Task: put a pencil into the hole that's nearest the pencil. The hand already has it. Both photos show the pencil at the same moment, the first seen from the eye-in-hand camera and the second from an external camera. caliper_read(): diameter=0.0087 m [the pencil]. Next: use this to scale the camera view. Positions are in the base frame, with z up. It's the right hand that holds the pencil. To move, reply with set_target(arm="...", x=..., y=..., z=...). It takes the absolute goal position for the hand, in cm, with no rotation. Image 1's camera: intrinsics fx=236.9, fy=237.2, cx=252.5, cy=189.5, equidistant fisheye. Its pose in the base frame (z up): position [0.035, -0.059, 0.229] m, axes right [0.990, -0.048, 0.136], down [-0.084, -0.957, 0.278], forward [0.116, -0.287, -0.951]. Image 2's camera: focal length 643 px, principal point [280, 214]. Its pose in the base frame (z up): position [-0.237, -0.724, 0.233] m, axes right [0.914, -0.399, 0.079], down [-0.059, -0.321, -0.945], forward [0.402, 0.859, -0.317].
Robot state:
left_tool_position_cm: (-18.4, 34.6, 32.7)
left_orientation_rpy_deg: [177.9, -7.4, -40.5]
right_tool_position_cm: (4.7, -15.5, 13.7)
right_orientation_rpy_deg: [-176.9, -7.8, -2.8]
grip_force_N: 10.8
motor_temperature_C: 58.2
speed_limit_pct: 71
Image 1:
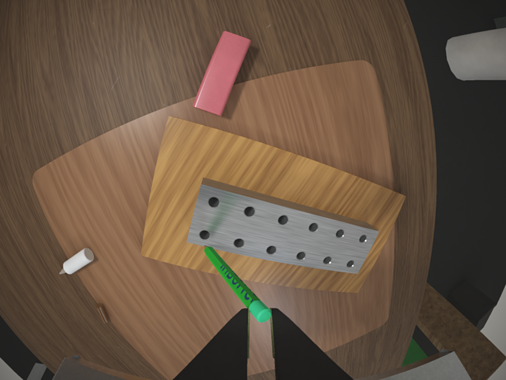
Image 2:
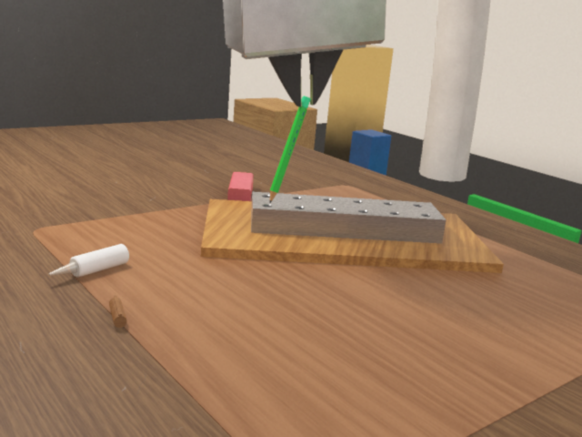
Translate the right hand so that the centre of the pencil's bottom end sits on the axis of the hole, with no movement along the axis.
set_target(arm="right", x=4.8, y=-14.7, z=13.7)
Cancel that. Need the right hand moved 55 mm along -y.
set_target(arm="right", x=4.7, y=-21.0, z=13.7)
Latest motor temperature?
58.2 C
